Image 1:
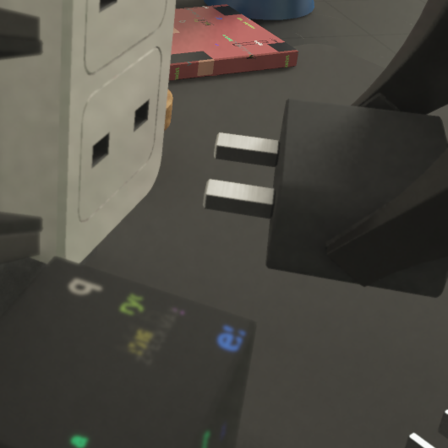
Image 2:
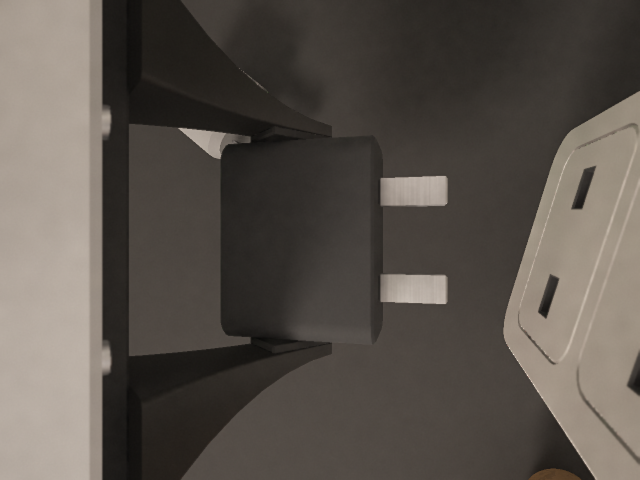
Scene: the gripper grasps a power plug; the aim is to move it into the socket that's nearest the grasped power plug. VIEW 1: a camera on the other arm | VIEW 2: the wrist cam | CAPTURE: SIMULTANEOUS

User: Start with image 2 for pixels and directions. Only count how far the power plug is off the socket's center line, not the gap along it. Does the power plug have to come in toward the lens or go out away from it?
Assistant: in

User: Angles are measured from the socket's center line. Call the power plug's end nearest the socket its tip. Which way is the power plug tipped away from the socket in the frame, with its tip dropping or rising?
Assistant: rising

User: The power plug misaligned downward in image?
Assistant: Yes

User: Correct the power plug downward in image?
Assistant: No

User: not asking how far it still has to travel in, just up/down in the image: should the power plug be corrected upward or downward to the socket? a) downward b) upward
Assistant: b
